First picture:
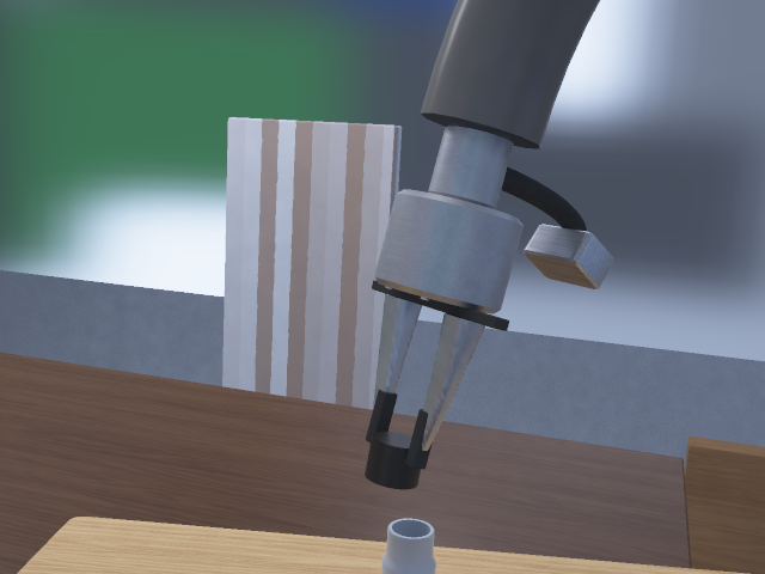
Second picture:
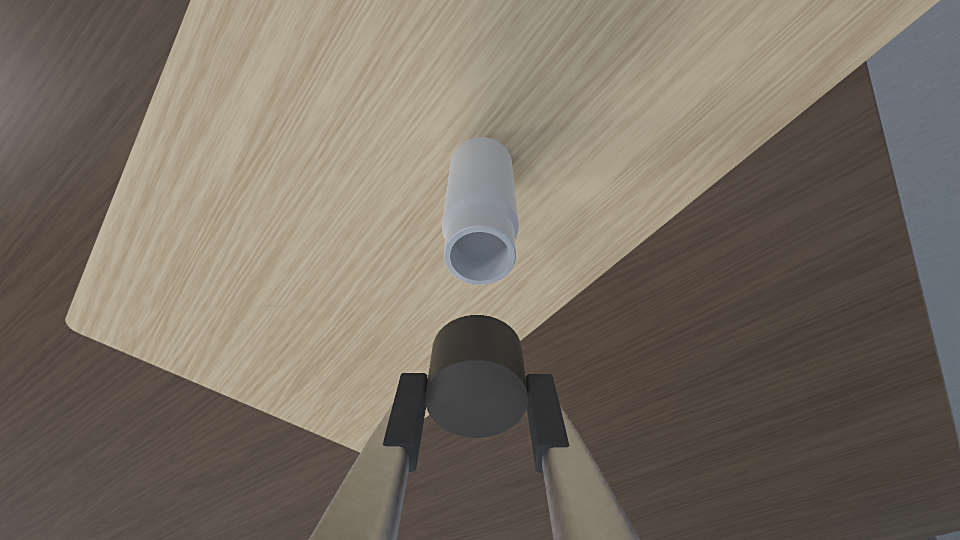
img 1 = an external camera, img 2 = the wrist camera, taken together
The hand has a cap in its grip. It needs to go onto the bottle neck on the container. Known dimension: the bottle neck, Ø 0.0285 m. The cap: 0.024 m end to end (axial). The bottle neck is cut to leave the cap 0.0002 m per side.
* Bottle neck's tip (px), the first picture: (411, 528)
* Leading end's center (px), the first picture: (391, 479)
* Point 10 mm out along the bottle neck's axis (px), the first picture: (412, 512)
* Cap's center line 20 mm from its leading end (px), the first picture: (397, 447)
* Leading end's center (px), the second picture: (477, 351)
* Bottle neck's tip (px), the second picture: (479, 257)
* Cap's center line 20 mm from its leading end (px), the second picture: (476, 391)
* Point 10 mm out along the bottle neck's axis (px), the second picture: (479, 272)
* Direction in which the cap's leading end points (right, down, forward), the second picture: [0.00, -0.47, 0.88]
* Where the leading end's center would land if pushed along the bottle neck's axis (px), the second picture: (478, 290)
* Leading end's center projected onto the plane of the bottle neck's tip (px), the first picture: (388, 534)

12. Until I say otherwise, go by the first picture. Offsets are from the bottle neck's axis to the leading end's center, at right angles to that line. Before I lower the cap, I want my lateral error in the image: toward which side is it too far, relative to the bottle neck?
The left.

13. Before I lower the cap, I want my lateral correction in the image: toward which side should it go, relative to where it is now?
The right.

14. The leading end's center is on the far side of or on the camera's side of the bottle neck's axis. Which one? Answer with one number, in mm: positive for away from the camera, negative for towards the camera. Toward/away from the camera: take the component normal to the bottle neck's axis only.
-9.9

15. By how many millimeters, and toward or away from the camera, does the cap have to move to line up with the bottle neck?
9.9 mm away from the camera.

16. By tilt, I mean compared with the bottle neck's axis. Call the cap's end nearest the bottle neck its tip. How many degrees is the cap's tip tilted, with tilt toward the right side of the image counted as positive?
-7°

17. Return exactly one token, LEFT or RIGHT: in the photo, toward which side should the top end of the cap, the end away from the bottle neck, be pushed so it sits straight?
LEFT

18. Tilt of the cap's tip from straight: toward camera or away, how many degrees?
Toward, 5°

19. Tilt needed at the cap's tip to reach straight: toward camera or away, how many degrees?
Away, 5°

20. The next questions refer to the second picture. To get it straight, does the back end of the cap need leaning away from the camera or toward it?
Away from the camera
